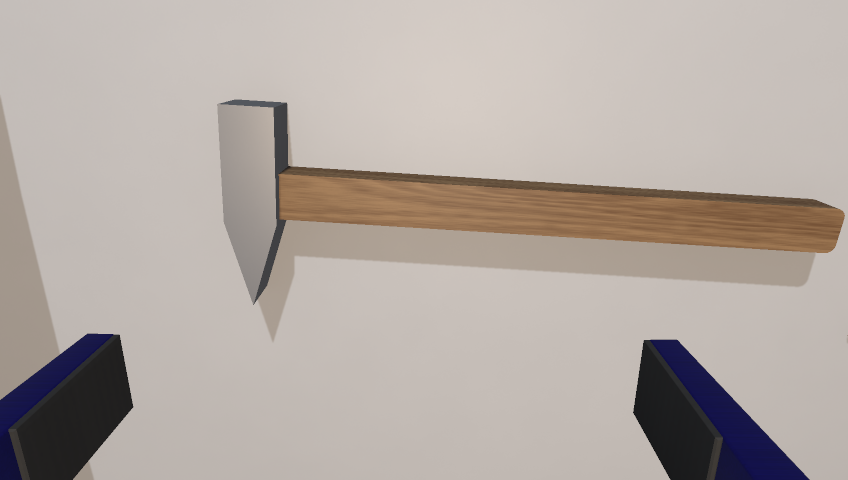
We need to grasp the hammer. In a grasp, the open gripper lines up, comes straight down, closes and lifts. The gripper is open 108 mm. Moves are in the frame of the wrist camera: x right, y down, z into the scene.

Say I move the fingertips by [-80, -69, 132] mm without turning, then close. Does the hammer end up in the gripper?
Yes.
